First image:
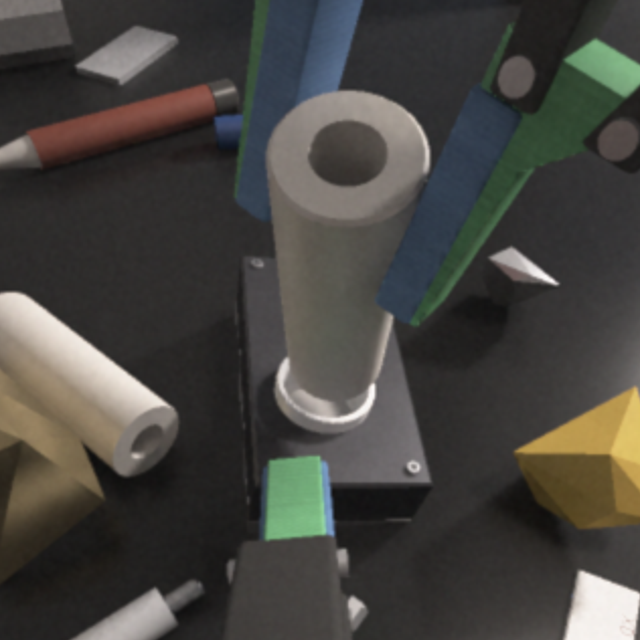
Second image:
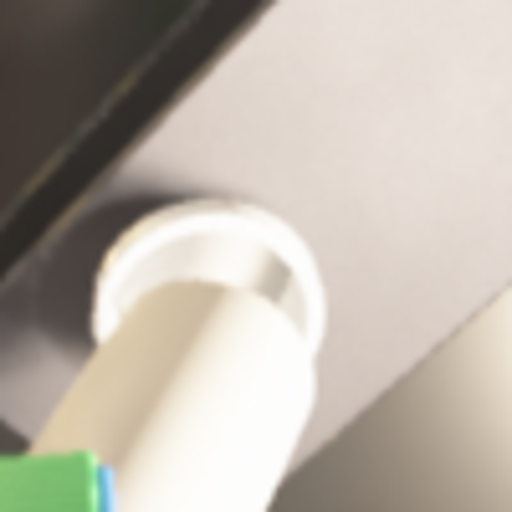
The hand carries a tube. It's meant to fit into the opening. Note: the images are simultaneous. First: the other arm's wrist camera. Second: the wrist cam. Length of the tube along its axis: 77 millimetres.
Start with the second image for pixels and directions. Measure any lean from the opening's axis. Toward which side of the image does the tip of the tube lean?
Right

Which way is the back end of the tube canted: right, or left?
It's canted left.
